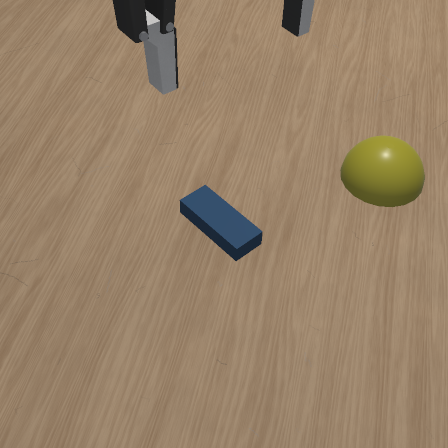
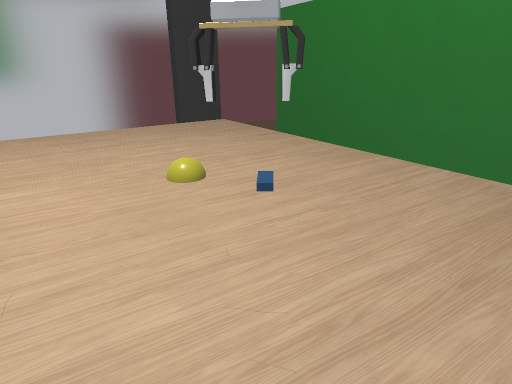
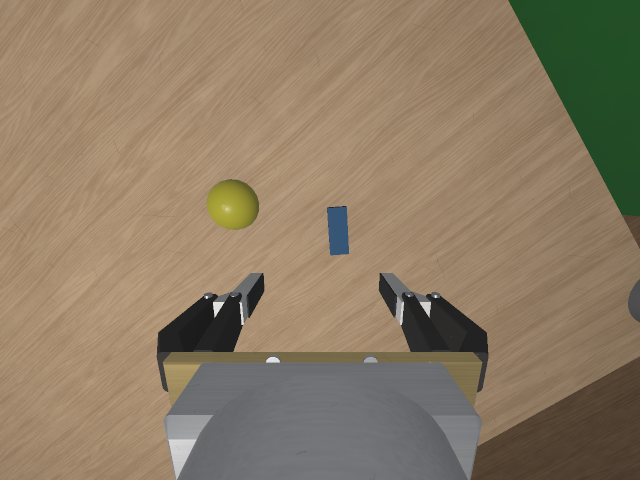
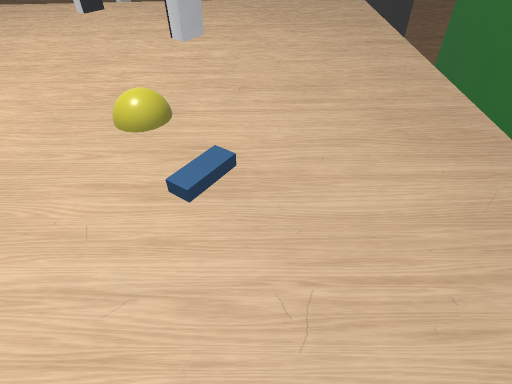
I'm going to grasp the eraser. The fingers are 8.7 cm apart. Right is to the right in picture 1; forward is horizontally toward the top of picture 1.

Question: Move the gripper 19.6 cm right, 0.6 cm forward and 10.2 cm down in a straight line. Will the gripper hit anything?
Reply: No.
